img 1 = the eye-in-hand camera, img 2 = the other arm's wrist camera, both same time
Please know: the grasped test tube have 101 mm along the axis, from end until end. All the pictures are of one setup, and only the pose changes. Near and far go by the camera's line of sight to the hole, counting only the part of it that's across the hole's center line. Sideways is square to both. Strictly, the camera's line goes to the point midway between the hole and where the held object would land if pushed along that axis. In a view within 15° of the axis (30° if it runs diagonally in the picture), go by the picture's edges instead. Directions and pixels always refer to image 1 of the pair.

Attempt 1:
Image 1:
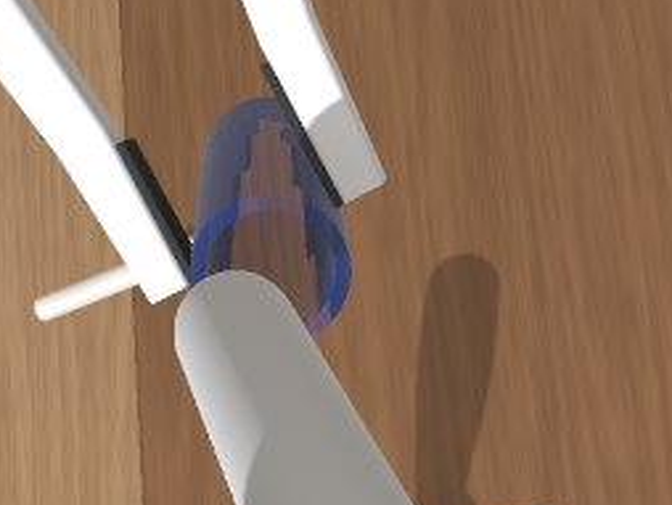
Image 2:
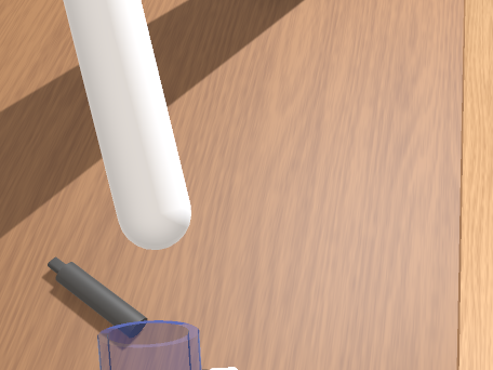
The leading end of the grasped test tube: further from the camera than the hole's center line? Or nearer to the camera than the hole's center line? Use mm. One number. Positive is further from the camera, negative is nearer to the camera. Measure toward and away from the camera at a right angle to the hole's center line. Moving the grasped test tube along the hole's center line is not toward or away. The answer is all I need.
-1.1

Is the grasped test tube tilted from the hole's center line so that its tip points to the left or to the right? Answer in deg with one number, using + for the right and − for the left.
-10.2

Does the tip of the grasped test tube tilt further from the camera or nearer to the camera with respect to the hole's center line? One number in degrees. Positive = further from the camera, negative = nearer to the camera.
+1.9
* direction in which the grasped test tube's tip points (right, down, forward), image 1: [-0.14, -0.30, 0.94]

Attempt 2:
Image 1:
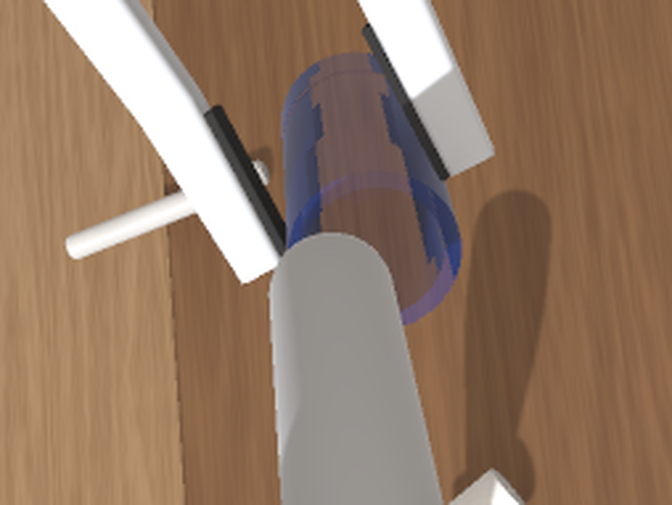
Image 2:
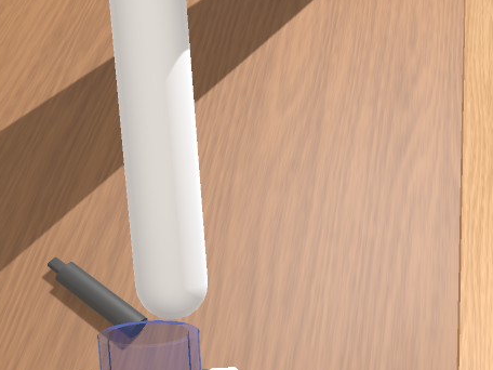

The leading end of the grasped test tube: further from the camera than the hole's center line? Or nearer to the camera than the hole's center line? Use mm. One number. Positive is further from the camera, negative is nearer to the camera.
+0.3

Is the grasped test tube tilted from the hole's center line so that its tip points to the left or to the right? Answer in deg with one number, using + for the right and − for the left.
-0.9

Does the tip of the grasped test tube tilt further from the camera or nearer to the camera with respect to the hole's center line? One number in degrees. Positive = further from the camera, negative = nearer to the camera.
+0.5
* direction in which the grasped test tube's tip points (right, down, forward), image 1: [0.02, -0.37, 0.93]

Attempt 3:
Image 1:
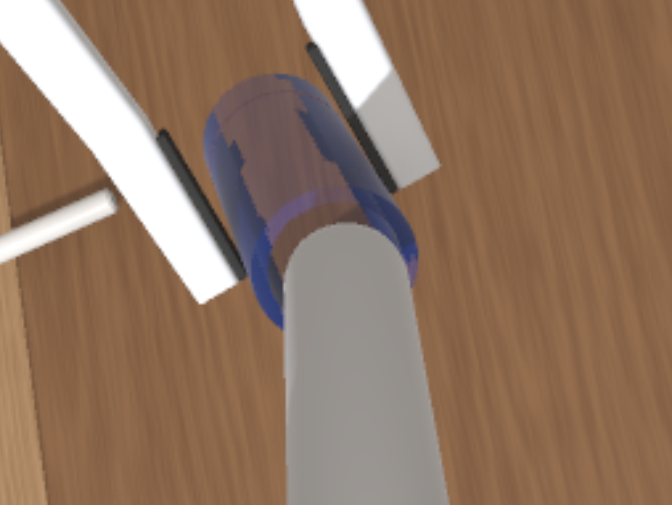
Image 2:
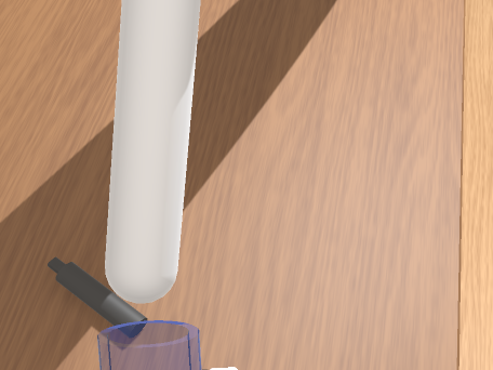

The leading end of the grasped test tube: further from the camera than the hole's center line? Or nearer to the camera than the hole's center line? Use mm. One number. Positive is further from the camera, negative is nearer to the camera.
-3.6

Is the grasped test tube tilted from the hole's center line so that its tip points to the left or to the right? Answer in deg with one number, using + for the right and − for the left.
+8.2
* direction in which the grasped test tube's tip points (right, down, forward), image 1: [0.04, -0.39, 0.92]

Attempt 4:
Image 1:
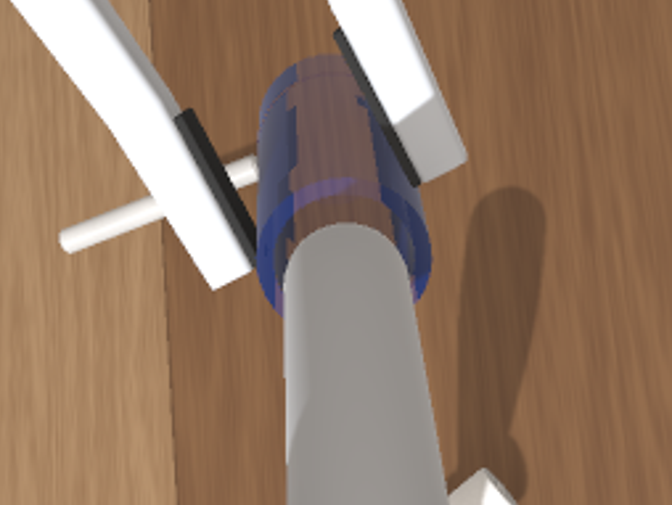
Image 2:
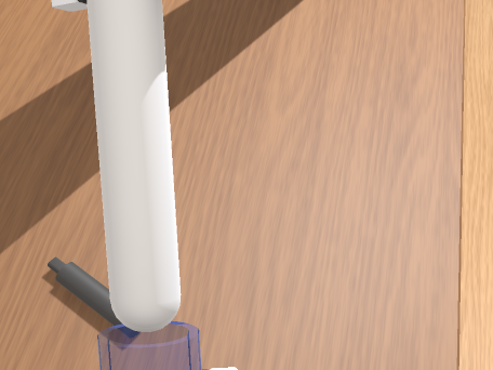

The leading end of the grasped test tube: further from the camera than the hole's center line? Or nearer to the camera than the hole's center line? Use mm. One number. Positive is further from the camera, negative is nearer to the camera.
0.0

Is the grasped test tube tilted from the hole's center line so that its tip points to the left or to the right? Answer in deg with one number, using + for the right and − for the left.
0.0

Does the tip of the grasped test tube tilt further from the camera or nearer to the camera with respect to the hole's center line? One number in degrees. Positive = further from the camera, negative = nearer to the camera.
0.0
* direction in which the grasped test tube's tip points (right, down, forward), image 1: [0.04, -0.39, 0.92]
